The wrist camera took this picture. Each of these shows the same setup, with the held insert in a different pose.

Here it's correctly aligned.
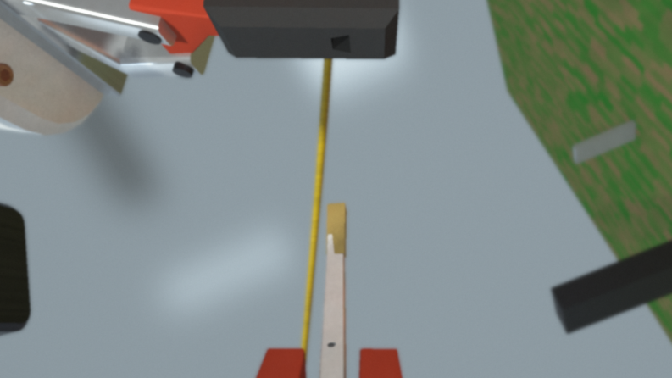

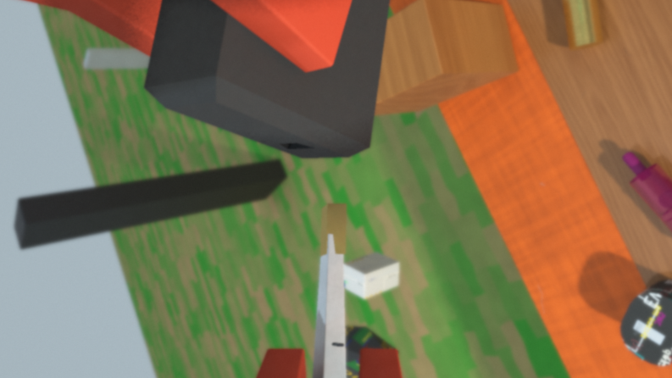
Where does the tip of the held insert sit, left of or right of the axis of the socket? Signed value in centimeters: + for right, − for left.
0.73

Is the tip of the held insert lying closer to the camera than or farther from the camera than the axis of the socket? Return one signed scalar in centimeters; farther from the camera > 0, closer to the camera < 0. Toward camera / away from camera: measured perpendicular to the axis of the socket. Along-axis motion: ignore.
0.16

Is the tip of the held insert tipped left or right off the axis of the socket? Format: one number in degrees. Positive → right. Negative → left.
-6
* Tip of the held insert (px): (333, 206)
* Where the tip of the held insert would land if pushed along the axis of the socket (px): (340, 155)
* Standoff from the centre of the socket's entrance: 0.83 cm
